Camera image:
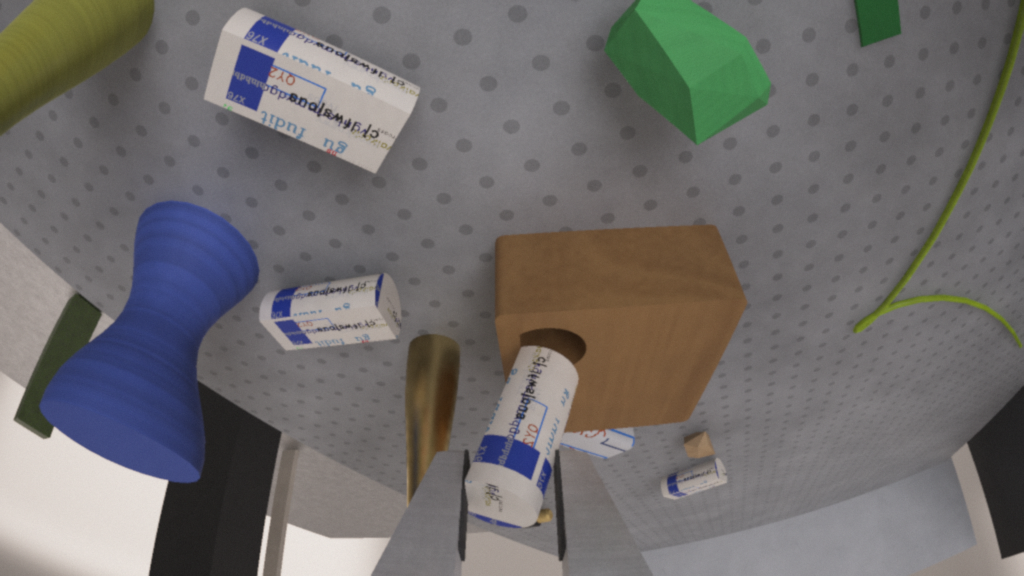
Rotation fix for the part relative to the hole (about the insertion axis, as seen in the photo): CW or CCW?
CCW

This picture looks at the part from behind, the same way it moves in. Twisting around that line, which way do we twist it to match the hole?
Counterclockwise.

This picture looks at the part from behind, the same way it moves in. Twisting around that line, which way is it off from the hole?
Clockwise.

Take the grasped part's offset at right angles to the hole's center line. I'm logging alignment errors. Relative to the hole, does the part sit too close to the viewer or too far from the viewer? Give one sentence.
It sits too far from the viewer.

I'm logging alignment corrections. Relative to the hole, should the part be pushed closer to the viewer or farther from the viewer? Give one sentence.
It should be pushed closer to the viewer.

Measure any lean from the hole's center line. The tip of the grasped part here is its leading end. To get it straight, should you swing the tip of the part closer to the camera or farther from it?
closer

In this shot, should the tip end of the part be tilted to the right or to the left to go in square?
It should be tilted to the left.

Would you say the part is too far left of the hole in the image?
Yes

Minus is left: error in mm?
-2.0 mm
